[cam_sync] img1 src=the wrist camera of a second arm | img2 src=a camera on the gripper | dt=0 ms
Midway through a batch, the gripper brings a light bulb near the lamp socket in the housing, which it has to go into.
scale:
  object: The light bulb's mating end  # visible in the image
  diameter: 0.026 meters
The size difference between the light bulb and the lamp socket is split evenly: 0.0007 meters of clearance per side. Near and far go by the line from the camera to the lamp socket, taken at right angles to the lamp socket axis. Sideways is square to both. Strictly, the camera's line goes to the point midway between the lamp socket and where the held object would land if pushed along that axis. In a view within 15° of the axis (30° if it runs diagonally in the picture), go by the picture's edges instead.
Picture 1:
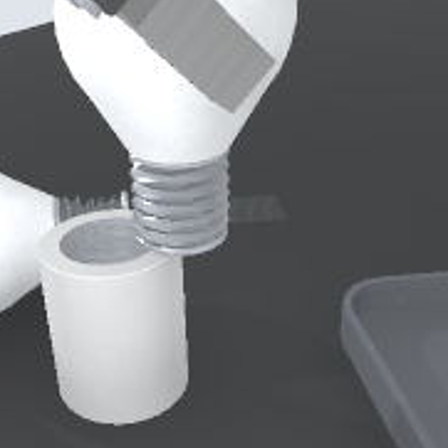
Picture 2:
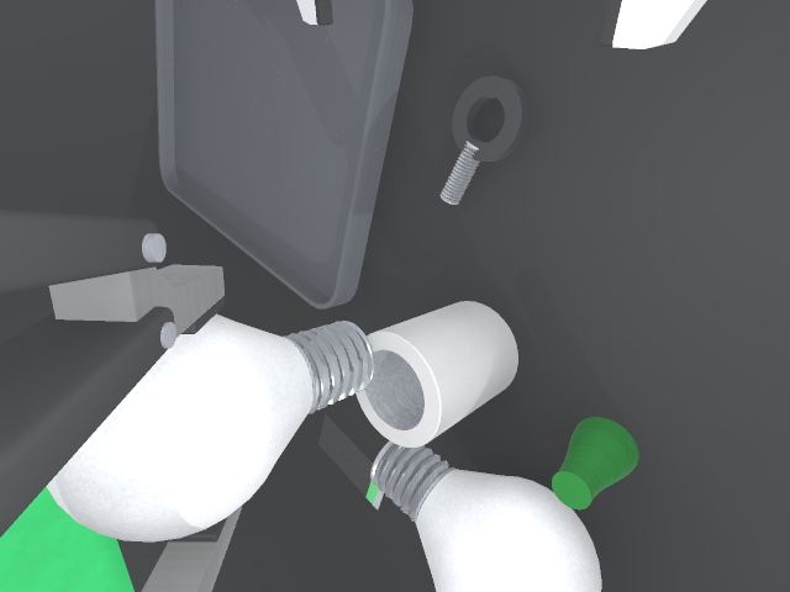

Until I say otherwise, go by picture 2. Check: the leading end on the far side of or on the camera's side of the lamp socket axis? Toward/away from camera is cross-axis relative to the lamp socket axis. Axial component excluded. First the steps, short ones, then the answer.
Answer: Picture 2: leading end at (351, 355), lamp socket at (392, 390)
Picture 1: leading end at (181, 233), lamp socket at (108, 239)
Let g be the gap along the axis, d the offset away from picture 2's camera, and s the offset downward in picture 2
s ≈ -16.2 mm
In picture 2 it looks 7.3 mm out along the axis: 0.77 g + 0.64 d + 0.05 s = 7.3
In picture 1 it looks 19.8 mm across the axis (right is positive): 0.68 d - 0.74 s = 19.8
Solving: g = 1.0 mm, d = 11.5 mm
=> Far side

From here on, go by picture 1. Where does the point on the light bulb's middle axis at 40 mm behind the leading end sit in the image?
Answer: (176, 90)

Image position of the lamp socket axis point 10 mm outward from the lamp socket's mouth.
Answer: (105, 207)

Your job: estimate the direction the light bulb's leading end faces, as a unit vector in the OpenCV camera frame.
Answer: [0.06, 0.89, 0.45]

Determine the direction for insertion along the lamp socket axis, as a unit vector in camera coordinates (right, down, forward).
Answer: [0.08, 0.90, 0.43]

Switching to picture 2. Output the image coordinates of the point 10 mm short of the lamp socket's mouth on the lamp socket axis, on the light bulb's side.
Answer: (369, 401)

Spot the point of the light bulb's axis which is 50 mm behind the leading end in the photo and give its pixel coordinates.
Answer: (210, 405)

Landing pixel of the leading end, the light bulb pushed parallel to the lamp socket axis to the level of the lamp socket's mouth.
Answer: (353, 354)

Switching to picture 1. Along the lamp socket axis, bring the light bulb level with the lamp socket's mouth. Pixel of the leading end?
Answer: (181, 235)

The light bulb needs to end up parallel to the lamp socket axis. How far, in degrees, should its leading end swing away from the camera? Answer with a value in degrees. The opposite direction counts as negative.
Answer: -1
